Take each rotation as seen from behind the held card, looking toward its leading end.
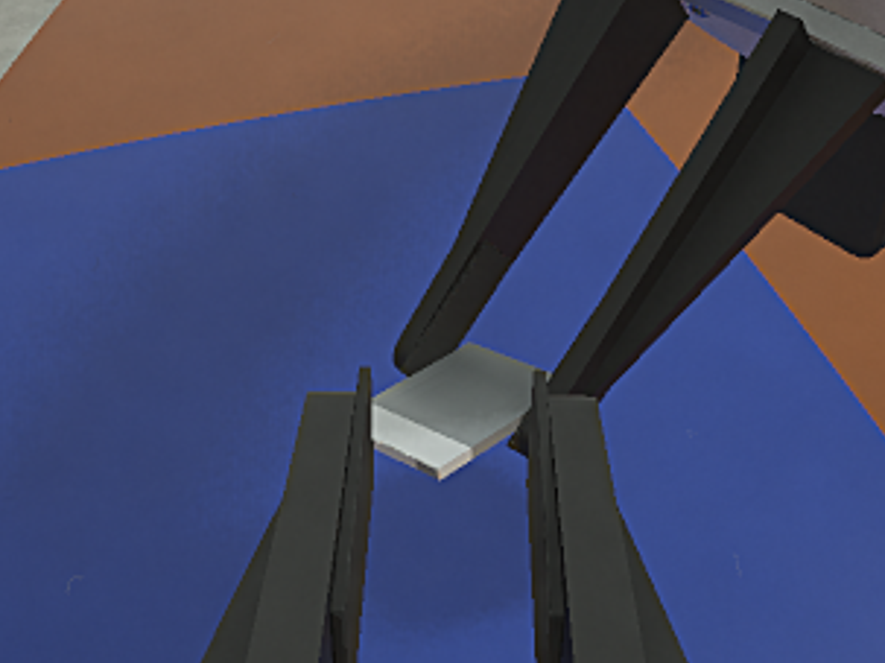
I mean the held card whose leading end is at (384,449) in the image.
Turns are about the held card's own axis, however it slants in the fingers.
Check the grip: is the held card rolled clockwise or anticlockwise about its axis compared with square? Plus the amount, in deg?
13.7 degrees clockwise
